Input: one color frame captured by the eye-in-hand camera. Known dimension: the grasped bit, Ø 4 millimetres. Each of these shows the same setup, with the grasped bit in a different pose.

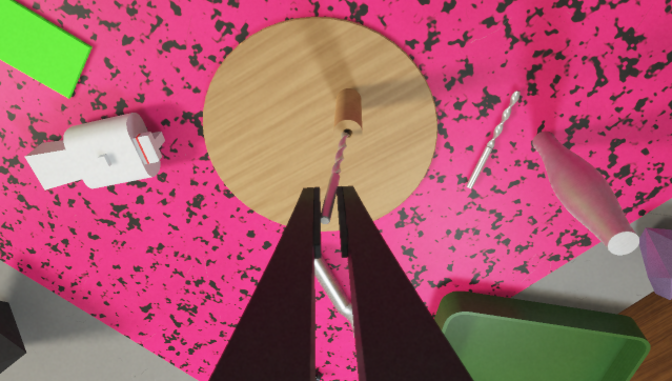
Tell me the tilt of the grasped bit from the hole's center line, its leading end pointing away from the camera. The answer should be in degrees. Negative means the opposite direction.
-5
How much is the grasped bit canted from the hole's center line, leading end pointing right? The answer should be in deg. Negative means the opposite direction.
+6
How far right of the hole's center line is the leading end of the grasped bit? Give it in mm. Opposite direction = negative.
-1.1
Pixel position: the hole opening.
(347, 133)
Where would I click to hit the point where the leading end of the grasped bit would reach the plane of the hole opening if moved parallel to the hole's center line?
(345, 133)
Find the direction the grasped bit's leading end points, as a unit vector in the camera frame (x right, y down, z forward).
[0.16, -0.55, 0.82]

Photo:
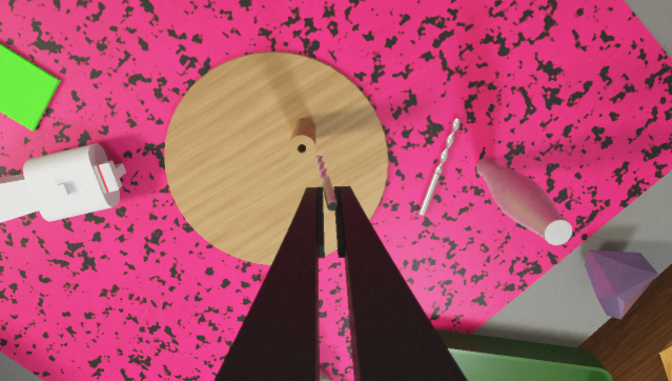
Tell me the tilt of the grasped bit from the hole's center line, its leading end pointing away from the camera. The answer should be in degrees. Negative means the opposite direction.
0
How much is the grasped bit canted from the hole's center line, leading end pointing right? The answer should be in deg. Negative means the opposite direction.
-4
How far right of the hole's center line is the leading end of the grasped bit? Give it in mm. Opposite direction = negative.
+8.8
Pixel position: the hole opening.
(302, 148)
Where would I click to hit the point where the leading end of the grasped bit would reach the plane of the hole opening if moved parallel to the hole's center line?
(319, 151)
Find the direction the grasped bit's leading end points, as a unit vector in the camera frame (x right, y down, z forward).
[-0.08, -0.29, 0.95]

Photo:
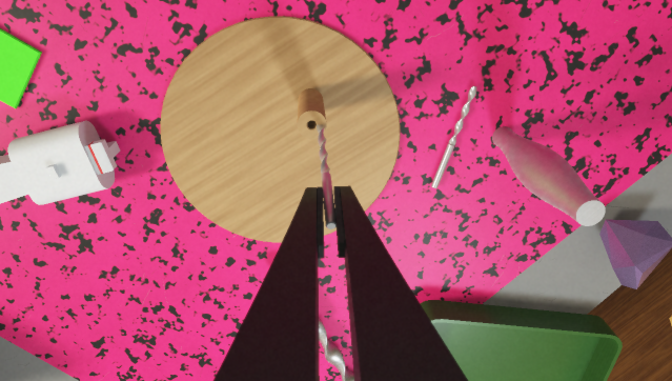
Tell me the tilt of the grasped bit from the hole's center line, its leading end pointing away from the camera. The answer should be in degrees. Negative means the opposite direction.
-17
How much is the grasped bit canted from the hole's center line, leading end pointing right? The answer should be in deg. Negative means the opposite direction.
0
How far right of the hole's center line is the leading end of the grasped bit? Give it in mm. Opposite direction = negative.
+4.0
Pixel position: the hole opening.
(311, 125)
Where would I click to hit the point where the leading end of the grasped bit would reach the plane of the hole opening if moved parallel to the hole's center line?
(320, 125)
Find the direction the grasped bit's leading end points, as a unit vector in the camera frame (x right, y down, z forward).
[-0.06, -0.64, 0.77]

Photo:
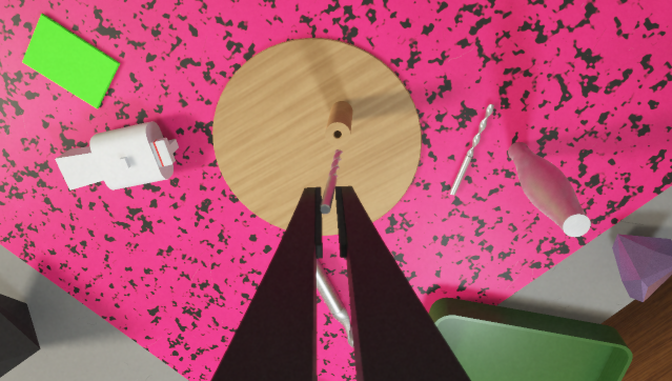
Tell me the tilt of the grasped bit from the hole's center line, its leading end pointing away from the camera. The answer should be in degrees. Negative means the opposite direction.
+2
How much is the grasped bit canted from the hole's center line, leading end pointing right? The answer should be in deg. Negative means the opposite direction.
+2
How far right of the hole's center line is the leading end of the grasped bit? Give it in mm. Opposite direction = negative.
+2.1
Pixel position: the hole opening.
(337, 134)
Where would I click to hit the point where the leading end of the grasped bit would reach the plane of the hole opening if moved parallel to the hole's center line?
(342, 131)
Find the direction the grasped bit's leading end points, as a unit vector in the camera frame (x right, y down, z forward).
[0.11, -0.35, 0.93]
